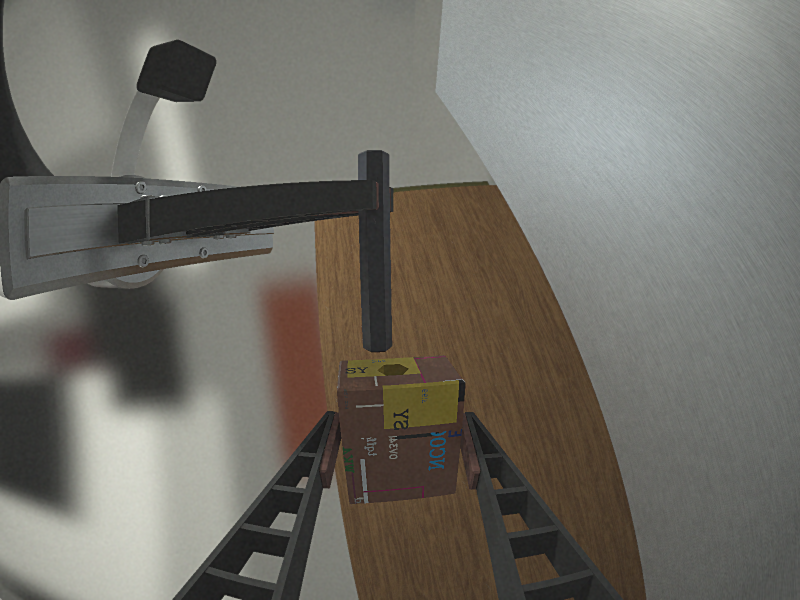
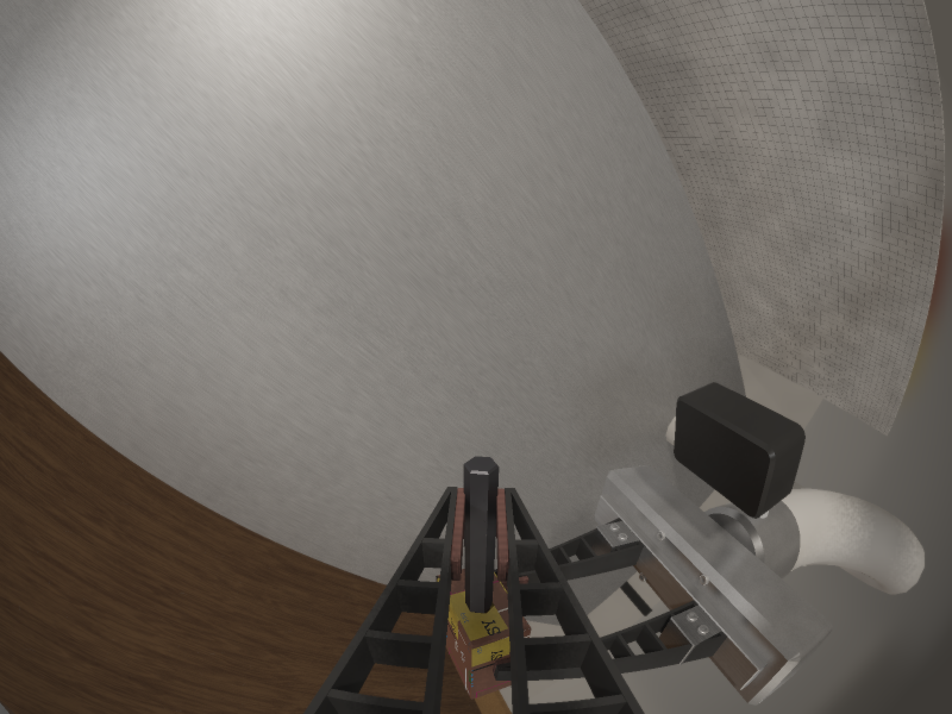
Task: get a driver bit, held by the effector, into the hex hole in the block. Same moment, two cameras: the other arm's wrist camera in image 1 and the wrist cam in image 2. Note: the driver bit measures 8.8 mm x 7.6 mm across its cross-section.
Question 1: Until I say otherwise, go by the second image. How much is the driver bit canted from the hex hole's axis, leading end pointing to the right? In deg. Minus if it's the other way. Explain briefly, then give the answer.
Leading end at (478, 604)
50 mm back along its center line: (480, 486)
If it were straight, that would be at (481, 486)
The difference has a component of 0.7 px to the left
At about 3.94 px/mm, that's 0.7 / 3.94 = 0.2 mm
Its tail end leans asin(0.2 / 50) = 0° that way
Final answer: 0
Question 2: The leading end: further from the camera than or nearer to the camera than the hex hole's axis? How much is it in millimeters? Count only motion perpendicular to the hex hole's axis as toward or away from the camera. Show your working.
The second image: leading end at (478, 604), hex hole at (480, 603)
The first image: leading end at (377, 348), hex hole at (393, 369)
Let g be the gap along the axis, d the offset away from the second image's camera, and s the offset to the right in the second image
s ≈ -0.6 mm
In the second image it looks -0.3 mm out along the axis: 0.61 g + 0.8 d = -0.3
In the first image it looks 6.4 mm out along the axis: 0.92 g - 0.12 d - 0.38 s = 6.4
Solving: g = 6.1 mm, d = -5.0 mm
Final answer: 5.0 mm nearer
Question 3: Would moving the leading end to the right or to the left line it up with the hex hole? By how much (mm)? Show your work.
Leading end at (478, 604), hex hole at (480, 603)
Gap along the axis ≈ 6.0 mm
Pushed straight in, it lands at (478, 614)
Its miss has a component of 1.8 px to the left
Scale that way ≈ 2.95 px/mm
Offset = 1.8 / 2.95 = 0.6 mm
Final answer: 0.6 mm right
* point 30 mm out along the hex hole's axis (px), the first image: (391, 268)
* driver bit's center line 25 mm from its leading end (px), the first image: (375, 264)
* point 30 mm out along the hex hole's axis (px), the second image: (482, 545)
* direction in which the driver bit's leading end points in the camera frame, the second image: [-0.01, 0.95, 0.30]
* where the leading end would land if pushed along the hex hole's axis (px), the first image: (378, 367)
